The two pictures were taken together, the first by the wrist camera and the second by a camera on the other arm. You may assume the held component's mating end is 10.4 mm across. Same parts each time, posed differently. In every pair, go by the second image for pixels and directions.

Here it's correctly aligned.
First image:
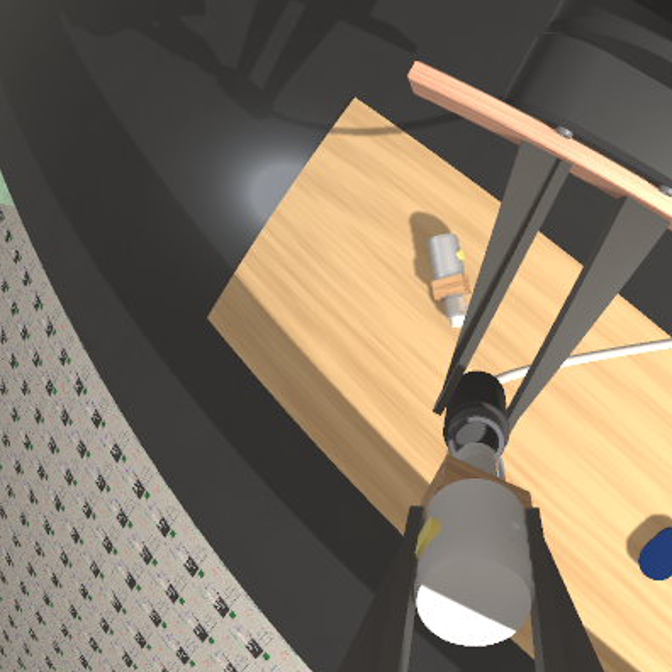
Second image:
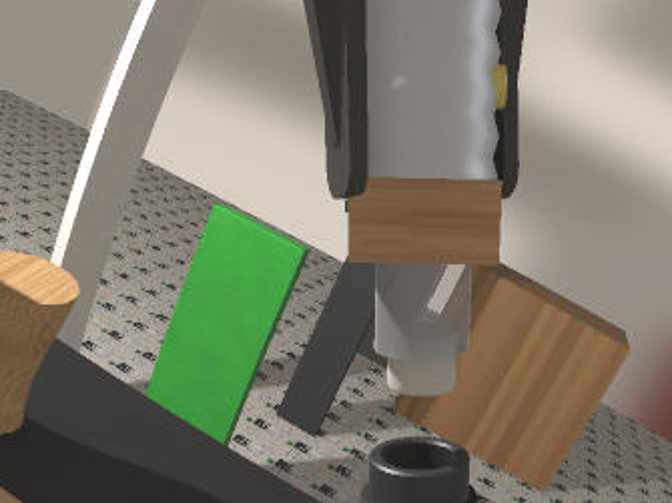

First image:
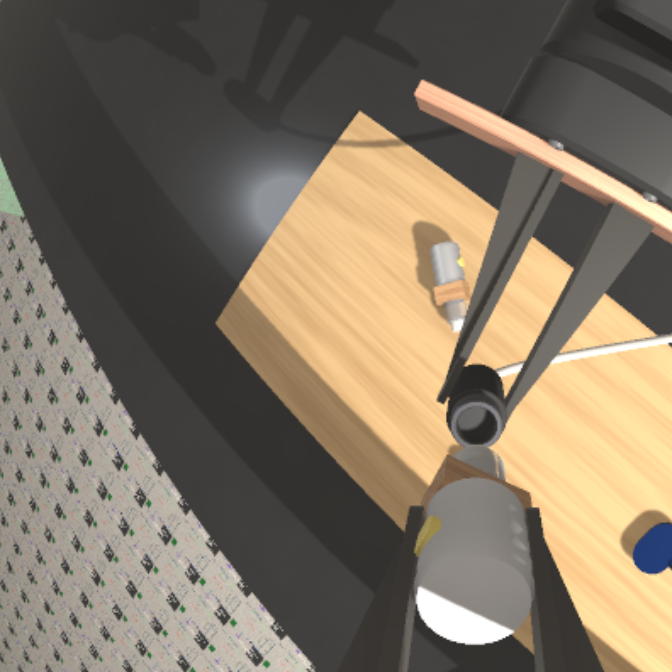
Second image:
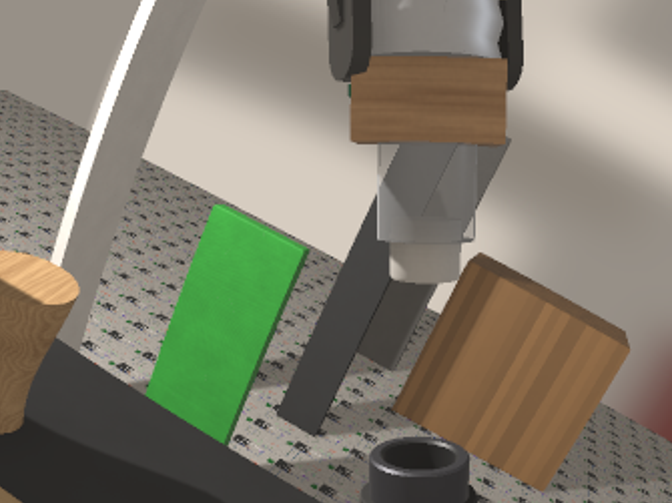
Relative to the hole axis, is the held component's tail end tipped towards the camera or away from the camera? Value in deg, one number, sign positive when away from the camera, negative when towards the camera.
0
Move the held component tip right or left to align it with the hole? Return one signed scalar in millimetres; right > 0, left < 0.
-0.3
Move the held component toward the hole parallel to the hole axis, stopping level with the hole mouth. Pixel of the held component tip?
(421, 455)
